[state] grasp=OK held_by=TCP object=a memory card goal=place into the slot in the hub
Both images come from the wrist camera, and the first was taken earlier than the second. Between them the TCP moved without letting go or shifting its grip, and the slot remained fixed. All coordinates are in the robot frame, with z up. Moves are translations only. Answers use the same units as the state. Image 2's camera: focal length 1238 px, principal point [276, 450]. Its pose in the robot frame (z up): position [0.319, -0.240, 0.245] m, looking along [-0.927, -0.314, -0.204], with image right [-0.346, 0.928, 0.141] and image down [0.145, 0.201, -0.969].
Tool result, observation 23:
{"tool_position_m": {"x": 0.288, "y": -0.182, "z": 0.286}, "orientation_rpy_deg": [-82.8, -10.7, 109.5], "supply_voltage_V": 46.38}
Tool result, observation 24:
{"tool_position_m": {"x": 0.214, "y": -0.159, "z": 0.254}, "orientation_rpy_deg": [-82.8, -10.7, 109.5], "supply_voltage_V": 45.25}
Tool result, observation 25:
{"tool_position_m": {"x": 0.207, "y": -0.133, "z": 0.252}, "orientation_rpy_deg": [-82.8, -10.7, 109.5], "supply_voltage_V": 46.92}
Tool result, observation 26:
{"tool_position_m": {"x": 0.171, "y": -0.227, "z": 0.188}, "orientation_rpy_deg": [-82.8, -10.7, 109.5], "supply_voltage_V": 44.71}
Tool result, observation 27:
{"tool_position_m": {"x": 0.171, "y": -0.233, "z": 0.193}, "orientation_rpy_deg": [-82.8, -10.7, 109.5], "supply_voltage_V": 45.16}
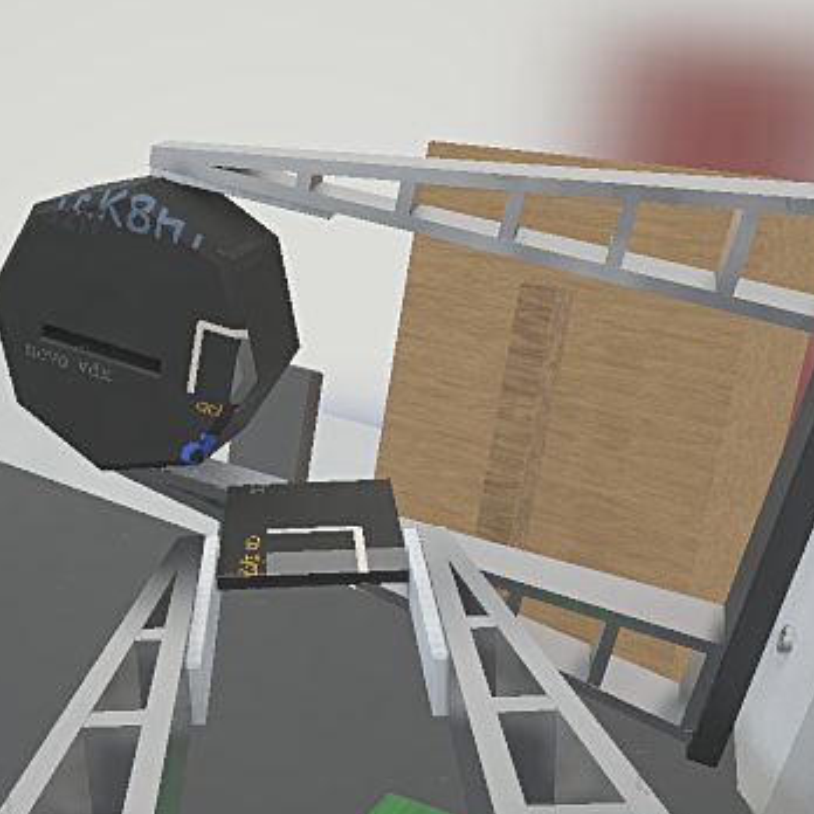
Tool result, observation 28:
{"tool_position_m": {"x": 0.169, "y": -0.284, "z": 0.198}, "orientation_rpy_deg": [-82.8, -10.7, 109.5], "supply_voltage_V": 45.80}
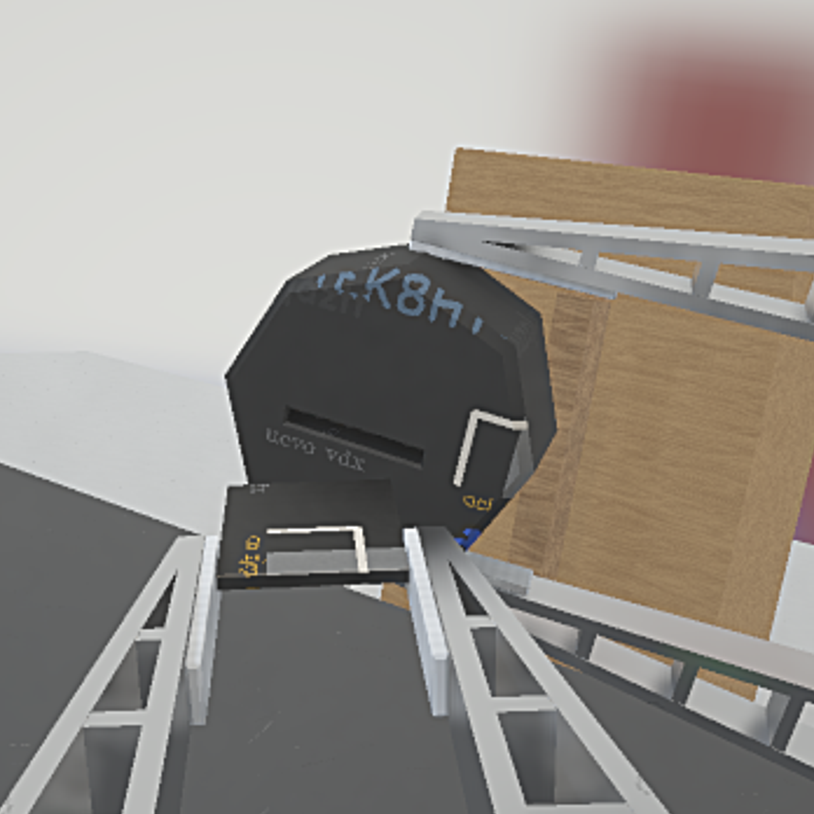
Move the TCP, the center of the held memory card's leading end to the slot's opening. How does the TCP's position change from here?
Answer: {"x": -0.027, "y": -0.002, "z": 0.004}
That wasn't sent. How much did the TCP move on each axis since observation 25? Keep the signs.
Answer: {"x": -0.038, "y": -0.151, "z": -0.054}
